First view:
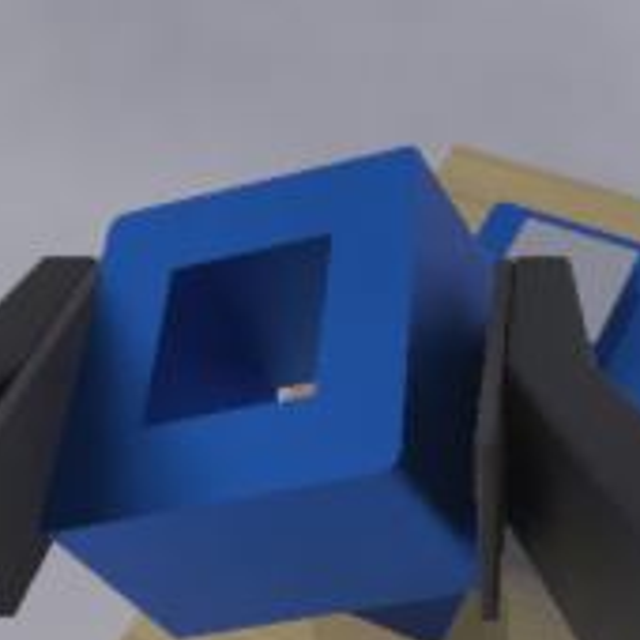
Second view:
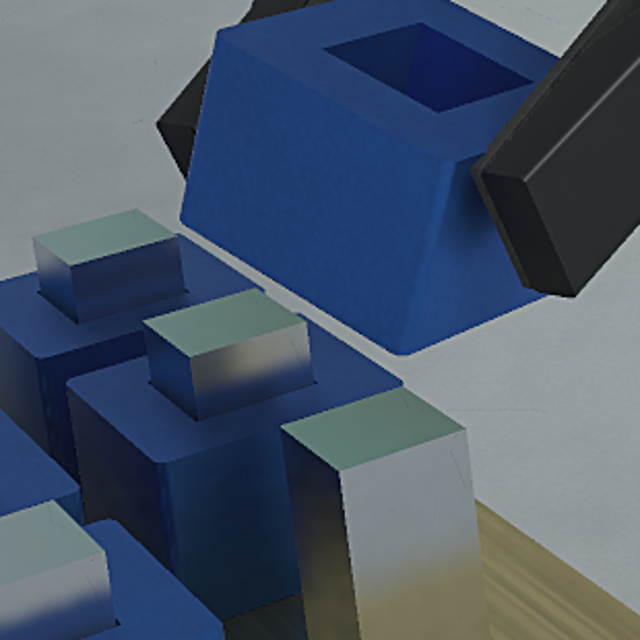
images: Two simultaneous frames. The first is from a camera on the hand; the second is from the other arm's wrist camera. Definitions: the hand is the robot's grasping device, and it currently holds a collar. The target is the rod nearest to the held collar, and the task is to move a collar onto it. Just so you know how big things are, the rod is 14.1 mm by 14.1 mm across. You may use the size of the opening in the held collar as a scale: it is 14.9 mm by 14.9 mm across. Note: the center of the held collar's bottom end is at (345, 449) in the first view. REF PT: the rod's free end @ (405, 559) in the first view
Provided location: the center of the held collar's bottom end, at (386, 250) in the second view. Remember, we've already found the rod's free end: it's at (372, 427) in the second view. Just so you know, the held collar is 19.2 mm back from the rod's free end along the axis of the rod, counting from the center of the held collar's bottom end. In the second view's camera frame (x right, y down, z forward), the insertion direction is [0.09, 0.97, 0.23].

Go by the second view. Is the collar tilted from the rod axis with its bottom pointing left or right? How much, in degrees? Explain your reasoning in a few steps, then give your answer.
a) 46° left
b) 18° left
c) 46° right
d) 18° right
Bottom at (386, 250)
20 mm back along its center line: (428, 67)
If it were straight, that would be at (362, 55)
The difference has a component of 63.6 px right
At about 10.44 px/mm, that's 63.6 / 10.44 = 6.1 mm
Its upper end leans asin(6.1 / 20) = 18° that way, so its bottom points left
Answer: b
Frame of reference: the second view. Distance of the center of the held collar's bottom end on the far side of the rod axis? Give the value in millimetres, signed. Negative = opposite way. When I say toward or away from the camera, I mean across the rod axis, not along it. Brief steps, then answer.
The second view: bottom at (386, 250), rod at (372, 427)
The first view: bottom at (345, 449), rod at (405, 559)
Let g be the gap along the axis, d the offset away from the second view's camera, and s the offset to the right in the second view
s ≈ 3.5 mm
In the second view it looks 16.8 mm out along the axis: 0.91 g + 0.4 d = 16.8
In the first view it looks 9.9 mm out along the axis: 0.53 g - 0.72 d - 0.45 s = 9.9
Solving: g = 19.2 mm, d = -1.8 mm
Answer: -1.8
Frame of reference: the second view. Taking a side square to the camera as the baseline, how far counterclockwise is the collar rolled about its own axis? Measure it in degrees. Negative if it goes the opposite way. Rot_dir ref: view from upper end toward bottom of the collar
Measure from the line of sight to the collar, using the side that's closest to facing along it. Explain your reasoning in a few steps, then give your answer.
Across its bottom, its midline runs from (277, 185) to (501, 318)
Square to the camera, that would run from (237, 217) to (533, 282)
So it's rolled about 35° clockwise
Answer: -35
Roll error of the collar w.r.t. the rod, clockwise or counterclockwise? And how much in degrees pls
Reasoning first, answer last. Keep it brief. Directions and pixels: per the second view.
Across its bottom, its midline runs from (277, 185) to (501, 318)
Matched to the rod, that would run from (323, 178) to (455, 328)
So it's rolled about 22° counterclockwise
Answer: Counterclockwise, 22°
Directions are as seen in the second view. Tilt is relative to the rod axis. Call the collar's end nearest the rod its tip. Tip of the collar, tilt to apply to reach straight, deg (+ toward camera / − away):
9°
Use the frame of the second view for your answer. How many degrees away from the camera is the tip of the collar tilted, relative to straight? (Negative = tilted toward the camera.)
9°
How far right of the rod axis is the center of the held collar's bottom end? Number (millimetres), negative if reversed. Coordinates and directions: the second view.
3.5
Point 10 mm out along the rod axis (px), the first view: (397, 498)
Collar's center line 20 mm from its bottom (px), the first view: (240, 329)
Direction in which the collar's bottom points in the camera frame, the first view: [0.34, 0.68, 0.65]
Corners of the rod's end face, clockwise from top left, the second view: (279, 426), (402, 386), (466, 428), (339, 471)
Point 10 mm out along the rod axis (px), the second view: (360, 335)
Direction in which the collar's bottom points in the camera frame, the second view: [-0.24, 0.92, 0.32]
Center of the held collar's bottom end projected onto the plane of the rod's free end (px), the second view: (408, 429)
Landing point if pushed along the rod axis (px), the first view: (364, 570)
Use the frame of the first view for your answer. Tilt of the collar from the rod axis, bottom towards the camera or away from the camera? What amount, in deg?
Away, 2°
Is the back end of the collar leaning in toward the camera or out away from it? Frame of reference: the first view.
toward
